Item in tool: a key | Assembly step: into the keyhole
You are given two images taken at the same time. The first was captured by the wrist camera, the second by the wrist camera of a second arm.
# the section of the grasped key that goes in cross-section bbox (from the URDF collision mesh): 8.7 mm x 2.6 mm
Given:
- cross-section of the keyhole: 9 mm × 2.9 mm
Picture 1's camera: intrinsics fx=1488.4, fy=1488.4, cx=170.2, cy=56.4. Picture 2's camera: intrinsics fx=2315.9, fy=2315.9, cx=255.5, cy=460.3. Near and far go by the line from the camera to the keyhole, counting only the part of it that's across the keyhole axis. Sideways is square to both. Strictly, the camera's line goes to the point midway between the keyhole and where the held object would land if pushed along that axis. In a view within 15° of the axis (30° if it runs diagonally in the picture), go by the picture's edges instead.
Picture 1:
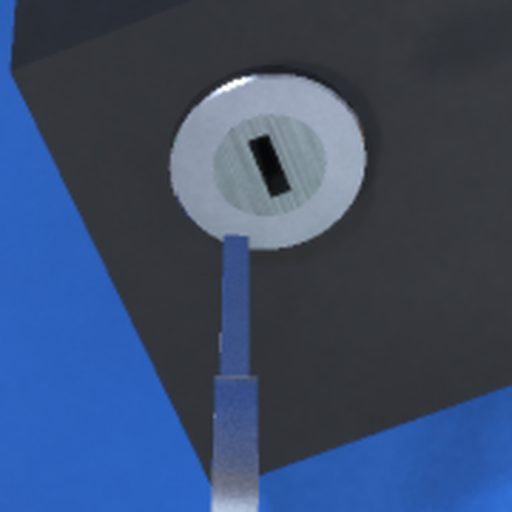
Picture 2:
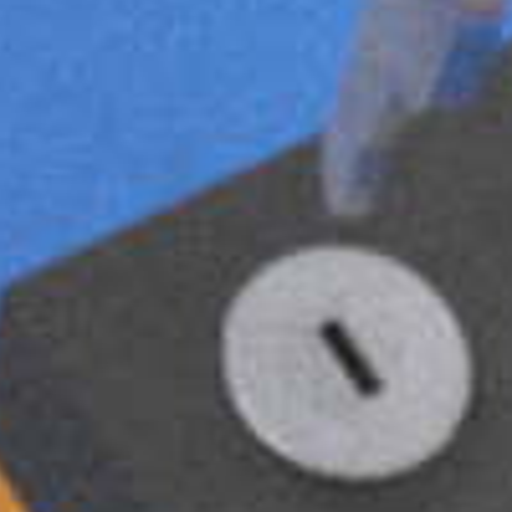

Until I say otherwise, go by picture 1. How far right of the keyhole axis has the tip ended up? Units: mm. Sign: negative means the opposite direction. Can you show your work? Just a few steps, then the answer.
Tip at (235, 254), keyhole at (269, 166)
Gap along the axis ≈ 27.4 mm
Pushed straight in, it lands at (212, 141)
Its miss has a component of 50.4 px left
Scale that way ≈ 7.84 px/mm
Offset = 50.4 / 7.84 = 6.4 mm
=> -6.4

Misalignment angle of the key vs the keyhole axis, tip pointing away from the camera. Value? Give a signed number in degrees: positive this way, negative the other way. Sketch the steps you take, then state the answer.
Tip at (235, 254)
30 mm back along its center line: (232, 433)
If it were straight, that would be at (269, 424)
The difference has a component of 1.5 px away from the camera
At about 8.84 px/mm, that's 1.5 / 8.84 = 0.2 mm
Its rear end leans asin(0.2 / 30) = 0° that way
=> 0

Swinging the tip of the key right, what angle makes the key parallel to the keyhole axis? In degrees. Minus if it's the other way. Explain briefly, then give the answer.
Tip at (235, 254)
30 mm back along its center line: (232, 433)
If it were straight, that would be at (269, 424)
The difference has a component of 38.0 px left
At about 10.89 px/mm, that's 38.0 / 10.89 = 3.5 mm
Its rear end leans asin(3.5 / 30) = 7° that way, so its tip points right
=> -7

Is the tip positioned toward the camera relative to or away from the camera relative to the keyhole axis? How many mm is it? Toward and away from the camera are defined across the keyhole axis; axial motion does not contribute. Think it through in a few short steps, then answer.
Picture 1: tip at (235, 254), keyhole at (269, 166)
Picture 2: tip at (341, 198), keyhole at (350, 358)
Let g be the gap along the axis, d the offset away from picture 1's camera, and s the offset to the right in picture 1
s ≈ -6.4 mm
In picture 1 it looks 8.4 mm out along the axis: 0.48 g + 0.88 d + 0.03 s = 8.4
In picture 2 it looks 11.7 mm out along the axis: 0.49 g - 0.5 d + 0.71 s = 11.7
Solving: g = 27.7 mm, d = -5.3 mm
=> Toward, 5.3 mm

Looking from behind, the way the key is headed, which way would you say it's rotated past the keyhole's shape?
Clockwise.

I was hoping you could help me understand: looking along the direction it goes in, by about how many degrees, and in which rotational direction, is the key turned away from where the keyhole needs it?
22° clockwise
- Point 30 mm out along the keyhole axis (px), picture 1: (304, 293)
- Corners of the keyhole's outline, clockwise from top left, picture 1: (246, 141), (268, 133), (291, 190), (270, 198)
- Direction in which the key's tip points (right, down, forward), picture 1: [0.05, -0.43, 0.90]
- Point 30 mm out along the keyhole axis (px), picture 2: (438, 215)
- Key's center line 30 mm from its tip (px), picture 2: (402, 25)
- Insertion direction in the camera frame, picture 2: [-0.22, 0.38, 0.90]
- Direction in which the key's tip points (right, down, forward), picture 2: [-0.12, 0.34, 0.93]
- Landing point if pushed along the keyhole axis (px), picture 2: (270, 332)

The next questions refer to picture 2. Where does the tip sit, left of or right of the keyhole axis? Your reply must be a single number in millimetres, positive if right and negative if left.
-8.1

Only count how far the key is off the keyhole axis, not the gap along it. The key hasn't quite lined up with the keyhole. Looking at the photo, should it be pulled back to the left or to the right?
It should be pulled back to the right.
